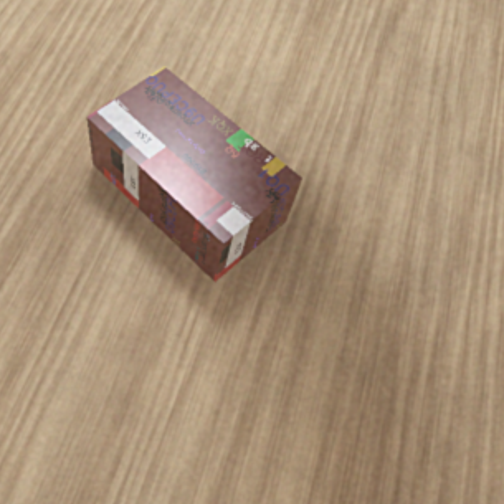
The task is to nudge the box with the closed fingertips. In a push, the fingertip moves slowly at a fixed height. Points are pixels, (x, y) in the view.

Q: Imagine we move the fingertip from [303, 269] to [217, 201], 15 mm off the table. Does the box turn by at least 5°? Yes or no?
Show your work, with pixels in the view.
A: In the view, it goes mostly left.
The center of mass is at [188, 170]. Projected to the push's height, it's at [188, 178].
The push's line passes through the center of mass.
Pushing left, through the center of mass, slides it with almost no turn.
Answer: No
